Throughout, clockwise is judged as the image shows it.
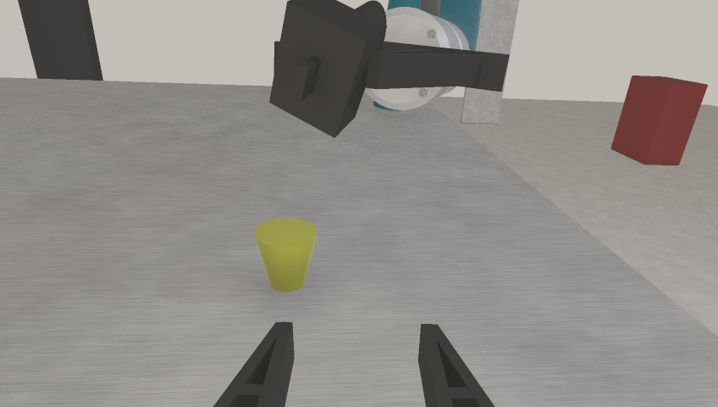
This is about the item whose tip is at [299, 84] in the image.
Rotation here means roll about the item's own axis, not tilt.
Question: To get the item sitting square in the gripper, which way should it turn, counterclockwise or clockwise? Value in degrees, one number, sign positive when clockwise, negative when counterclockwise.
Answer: -19
